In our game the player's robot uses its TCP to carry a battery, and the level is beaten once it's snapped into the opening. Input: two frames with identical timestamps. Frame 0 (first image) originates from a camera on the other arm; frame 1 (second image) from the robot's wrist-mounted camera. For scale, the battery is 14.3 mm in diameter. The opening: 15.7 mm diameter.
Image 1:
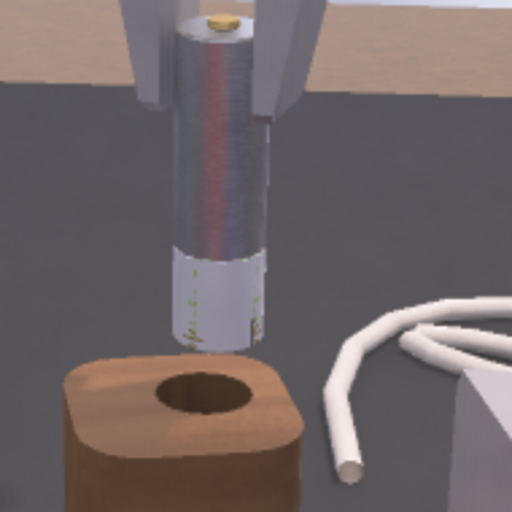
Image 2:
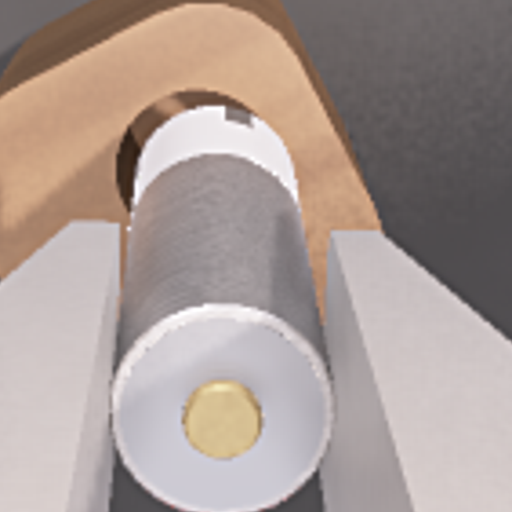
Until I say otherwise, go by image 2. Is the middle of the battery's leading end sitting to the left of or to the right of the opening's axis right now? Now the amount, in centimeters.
0.16 cm right
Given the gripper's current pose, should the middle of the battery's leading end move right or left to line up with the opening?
Left
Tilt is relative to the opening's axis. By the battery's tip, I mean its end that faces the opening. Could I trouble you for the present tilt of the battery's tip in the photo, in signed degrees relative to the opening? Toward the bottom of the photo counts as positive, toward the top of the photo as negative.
-2°
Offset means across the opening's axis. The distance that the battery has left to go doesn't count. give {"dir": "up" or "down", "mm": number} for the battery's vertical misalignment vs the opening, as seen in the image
{"dir": "up", "mm": 1.4}
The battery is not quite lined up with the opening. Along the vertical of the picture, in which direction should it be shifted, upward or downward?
Downward
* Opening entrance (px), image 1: (203, 392)
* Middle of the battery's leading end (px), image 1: (217, 334)
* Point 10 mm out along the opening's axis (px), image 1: (205, 335)
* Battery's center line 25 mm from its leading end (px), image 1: (220, 186)
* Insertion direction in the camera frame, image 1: [-0.01, 0.94, 0.35]
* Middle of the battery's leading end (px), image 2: (214, 182)
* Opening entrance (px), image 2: (197, 170)
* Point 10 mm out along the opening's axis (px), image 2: (196, 197)
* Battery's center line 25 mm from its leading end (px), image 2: (217, 277)
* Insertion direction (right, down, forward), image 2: [0.01, -0.21, 0.98]
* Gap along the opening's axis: 0.99 cm
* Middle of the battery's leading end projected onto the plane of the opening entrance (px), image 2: (214, 156)
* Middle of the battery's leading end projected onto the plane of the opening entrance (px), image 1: (215, 390)
